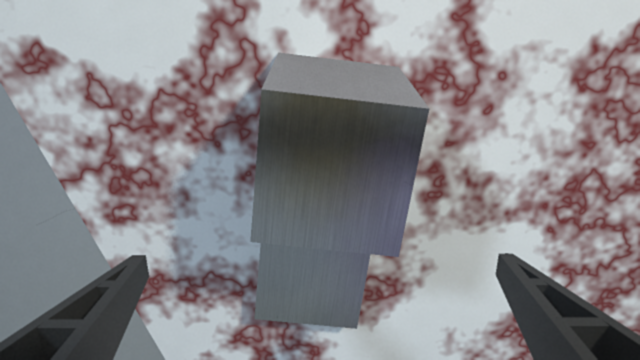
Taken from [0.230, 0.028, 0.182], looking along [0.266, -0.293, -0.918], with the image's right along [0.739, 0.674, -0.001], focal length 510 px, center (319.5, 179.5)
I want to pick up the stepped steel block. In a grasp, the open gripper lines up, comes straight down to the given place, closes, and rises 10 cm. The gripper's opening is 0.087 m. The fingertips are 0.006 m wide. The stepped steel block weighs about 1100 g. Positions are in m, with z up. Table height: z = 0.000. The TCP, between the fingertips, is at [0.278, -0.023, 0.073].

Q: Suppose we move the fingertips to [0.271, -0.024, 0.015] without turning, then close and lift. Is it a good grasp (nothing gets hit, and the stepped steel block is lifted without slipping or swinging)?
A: Yes

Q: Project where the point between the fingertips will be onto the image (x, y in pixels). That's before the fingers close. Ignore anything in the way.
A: [307, 163]

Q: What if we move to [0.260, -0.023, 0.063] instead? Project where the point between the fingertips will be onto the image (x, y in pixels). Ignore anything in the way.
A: [271, 202]

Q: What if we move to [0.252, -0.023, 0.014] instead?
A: [265, 125]

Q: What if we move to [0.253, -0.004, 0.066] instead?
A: [301, 138]

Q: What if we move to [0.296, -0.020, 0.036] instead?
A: [370, 228]
